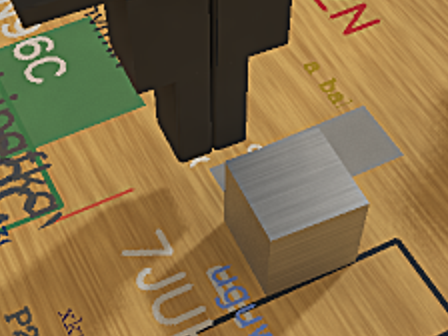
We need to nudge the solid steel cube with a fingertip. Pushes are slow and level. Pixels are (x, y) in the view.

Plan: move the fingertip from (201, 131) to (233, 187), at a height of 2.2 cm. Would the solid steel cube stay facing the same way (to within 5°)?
No
